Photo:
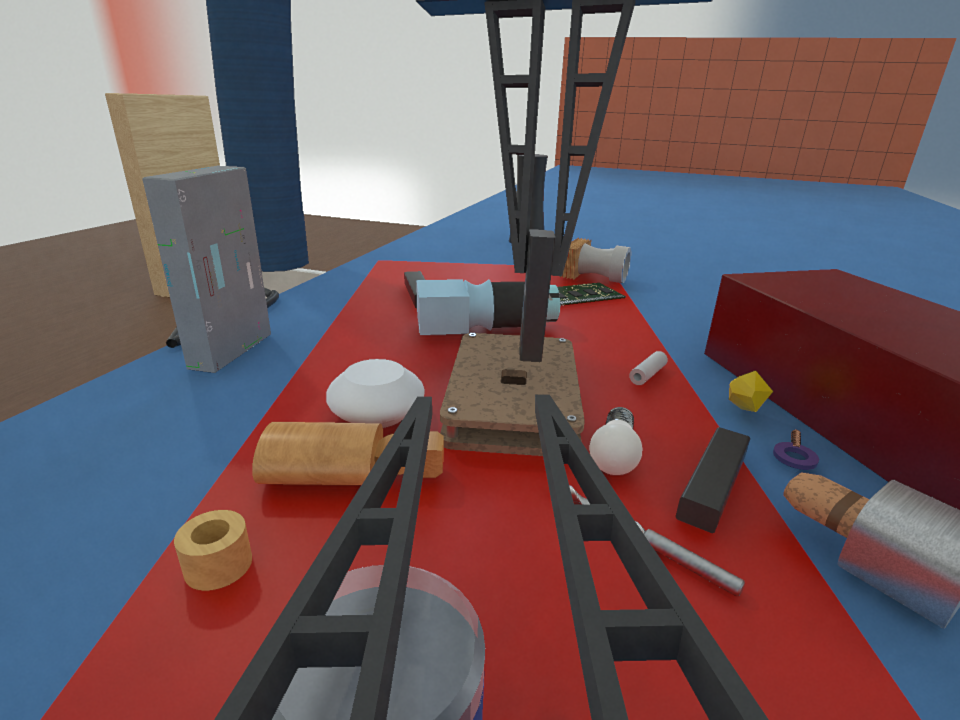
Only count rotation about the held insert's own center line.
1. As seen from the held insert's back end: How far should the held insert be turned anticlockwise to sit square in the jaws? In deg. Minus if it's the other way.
-15
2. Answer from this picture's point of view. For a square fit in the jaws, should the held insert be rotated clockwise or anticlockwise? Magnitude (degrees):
Clockwise, 15°
